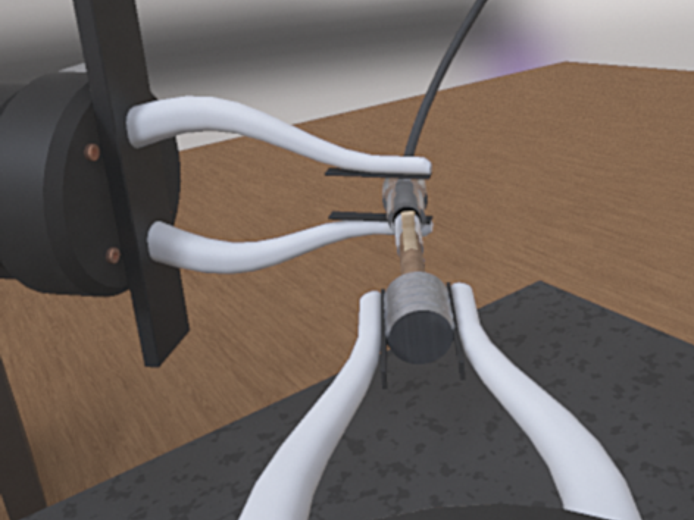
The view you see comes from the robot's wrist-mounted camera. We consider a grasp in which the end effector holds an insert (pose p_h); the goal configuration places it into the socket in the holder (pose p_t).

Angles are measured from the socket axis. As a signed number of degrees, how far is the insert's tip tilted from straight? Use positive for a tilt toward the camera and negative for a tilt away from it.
+2°
